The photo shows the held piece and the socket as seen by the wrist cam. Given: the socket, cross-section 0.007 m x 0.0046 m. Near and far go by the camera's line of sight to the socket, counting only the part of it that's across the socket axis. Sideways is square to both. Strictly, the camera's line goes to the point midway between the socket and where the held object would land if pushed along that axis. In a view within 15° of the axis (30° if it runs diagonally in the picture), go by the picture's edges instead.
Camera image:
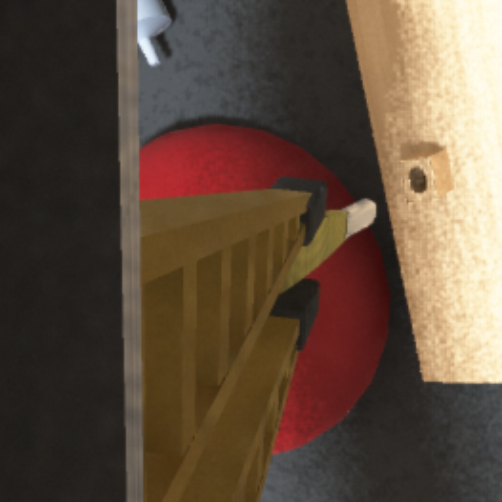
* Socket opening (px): [417, 180]
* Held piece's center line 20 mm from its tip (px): [323, 233]
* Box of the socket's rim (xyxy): [408, 167, 426, 193]
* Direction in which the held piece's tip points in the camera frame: [0.47, -0.25, 0.84]
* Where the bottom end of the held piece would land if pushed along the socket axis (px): [422, 181]
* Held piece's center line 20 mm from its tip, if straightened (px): [328, 233]

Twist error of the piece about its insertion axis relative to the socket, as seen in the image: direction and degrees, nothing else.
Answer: clockwise 18°

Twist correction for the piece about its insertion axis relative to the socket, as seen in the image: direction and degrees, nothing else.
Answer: counterclockwise 18°

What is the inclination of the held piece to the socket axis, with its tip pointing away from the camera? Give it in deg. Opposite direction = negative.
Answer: -3

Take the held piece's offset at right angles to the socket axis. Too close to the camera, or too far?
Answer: Too close.

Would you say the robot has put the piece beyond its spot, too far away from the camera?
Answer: No

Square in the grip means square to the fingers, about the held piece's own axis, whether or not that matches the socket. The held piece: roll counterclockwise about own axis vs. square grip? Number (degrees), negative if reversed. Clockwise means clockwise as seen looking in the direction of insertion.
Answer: 0

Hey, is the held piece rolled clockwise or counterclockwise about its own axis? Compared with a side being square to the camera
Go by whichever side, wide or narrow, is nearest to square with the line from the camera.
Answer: Clockwise
